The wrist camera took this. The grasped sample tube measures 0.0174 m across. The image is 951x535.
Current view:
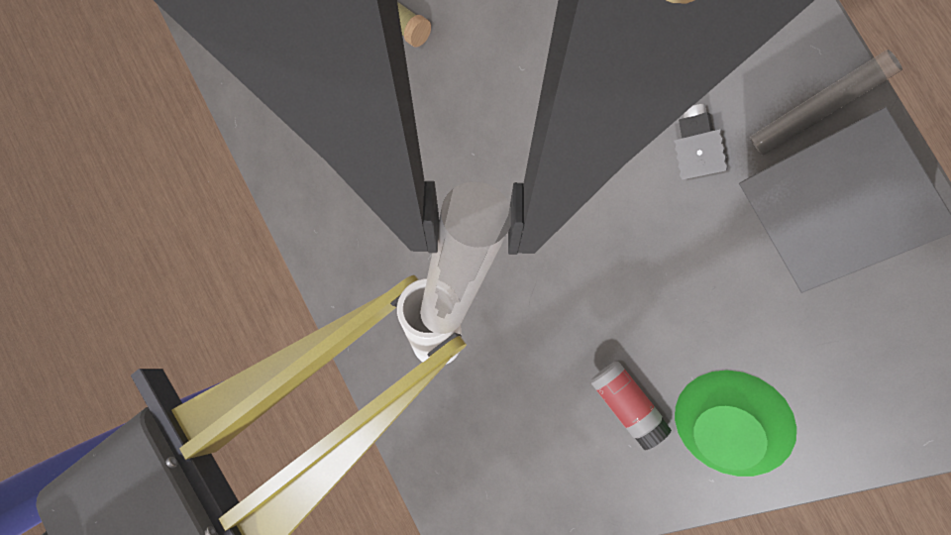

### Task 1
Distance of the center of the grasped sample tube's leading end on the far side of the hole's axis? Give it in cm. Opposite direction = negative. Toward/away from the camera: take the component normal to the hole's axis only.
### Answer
-0.4

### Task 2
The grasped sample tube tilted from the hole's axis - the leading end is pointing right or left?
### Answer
left

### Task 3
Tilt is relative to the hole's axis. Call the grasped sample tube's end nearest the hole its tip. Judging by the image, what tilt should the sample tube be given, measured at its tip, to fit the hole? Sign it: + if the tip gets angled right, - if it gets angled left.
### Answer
7°

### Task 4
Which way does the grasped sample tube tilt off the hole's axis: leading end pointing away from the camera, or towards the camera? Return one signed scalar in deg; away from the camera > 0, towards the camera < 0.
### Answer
+2

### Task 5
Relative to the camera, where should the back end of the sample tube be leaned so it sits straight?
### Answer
Away from the camera
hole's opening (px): (428, 307)
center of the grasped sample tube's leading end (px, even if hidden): (442, 313)
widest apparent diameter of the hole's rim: 51 px
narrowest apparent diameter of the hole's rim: 49 px
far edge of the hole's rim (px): (423, 284)
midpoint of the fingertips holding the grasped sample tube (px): (473, 235)
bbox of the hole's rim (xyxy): [402, 283, 453, 333]
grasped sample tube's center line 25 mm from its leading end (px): (448, 296)
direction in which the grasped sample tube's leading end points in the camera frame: [-0.14, 0.32, 0.94]
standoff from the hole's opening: 0.2 cm
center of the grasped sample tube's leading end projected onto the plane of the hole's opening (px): (442, 314)
